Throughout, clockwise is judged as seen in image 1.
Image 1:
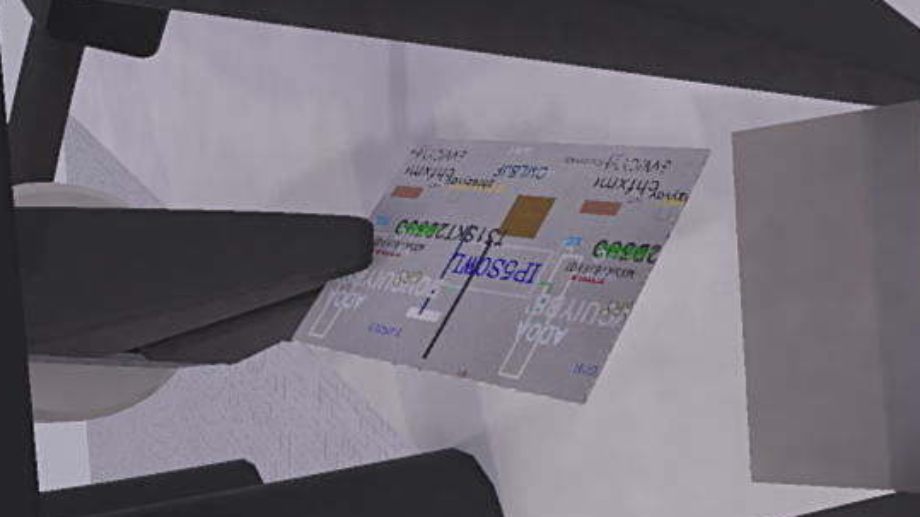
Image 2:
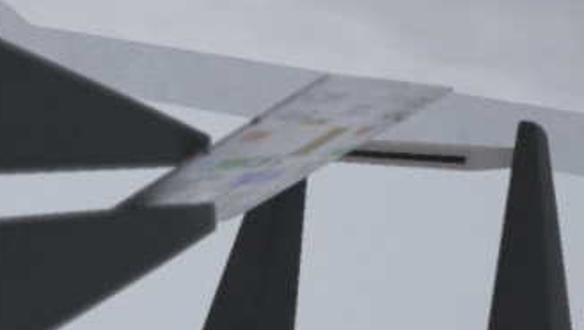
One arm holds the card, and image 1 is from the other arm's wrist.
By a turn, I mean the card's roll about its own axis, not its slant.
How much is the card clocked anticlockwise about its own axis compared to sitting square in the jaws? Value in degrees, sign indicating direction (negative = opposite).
-26
